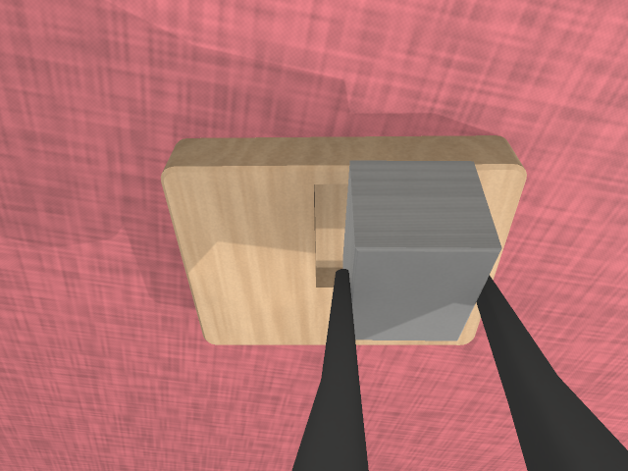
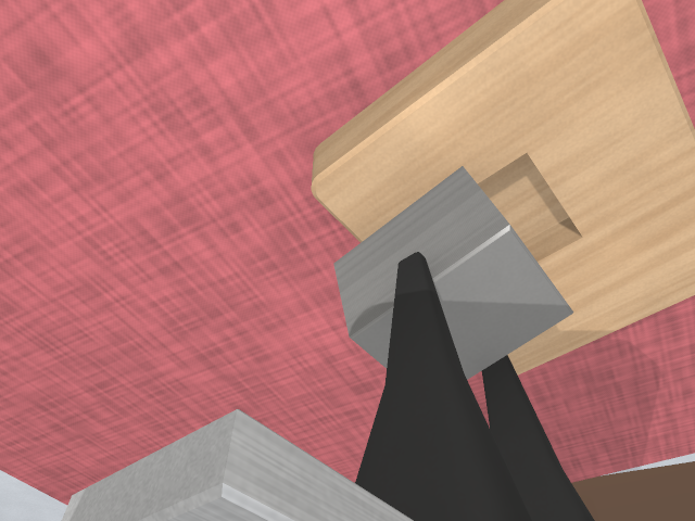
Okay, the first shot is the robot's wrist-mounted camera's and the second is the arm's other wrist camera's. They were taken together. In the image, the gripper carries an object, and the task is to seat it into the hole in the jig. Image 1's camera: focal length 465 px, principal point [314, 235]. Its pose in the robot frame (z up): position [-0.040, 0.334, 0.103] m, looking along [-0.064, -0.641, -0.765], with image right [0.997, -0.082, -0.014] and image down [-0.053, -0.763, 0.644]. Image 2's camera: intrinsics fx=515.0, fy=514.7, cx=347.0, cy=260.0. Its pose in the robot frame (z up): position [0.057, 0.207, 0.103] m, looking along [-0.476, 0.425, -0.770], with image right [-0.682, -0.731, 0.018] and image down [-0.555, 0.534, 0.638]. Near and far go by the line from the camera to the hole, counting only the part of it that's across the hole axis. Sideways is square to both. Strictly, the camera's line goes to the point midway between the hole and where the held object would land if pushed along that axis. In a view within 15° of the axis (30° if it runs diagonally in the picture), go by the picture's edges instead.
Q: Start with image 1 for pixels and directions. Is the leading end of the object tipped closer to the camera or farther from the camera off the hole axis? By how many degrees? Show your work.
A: If it were straight, the object would be seen about 38° from end-on
It's seen about 47° from end-on
Its tail end leans 47 - 38 = 9° farther from the camera, so its leading end points closer to the camera
Final answer: 9° closer
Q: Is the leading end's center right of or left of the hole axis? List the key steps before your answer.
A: Leading end at [400, 213], hole at [367, 240]
Gap along the axis ≈ 3.3 mm
Pushed straight in, it lands at [399, 207]
Its miss has a component of 35.9 px right
Scale that way ≈ 3.29 px/mm
Offset = 35.9 / 3.29 = 10.9 mm
Final answer: right
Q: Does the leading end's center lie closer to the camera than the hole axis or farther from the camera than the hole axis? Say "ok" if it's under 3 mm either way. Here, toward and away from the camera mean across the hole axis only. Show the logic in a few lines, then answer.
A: Image 1: leading end at [400, 213], hole at [367, 240]
Image 2: leading end at [428, 253], hole at [483, 240]
Let g be the gap along the axis, d the offset away from image 1's camera, and s the offset to the right in image 1
s ≈ 10.9 mm
In image 1 it looks -6.7 mm out along the axis: 0.66 g + 0.75 d - 0.04 s = -6.7
In image 2 it looks -1.6 mm out along the axis: 0.65 g - 0.33 d - 0.69 s = -1.6
Solving: g = 3.4 mm, d = -11.3 mm
Final answer: closer
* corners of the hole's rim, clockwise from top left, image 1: [313, 184], [430, 183], [412, 287], [315, 287]
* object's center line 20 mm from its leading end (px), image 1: [408, 268]
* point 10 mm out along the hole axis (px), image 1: [370, 262]
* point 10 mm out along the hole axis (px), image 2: [492, 263]
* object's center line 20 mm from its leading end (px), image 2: [451, 298]
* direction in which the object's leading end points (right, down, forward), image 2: [-0.14, -0.55, 0.82]
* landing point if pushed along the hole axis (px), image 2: [426, 245]
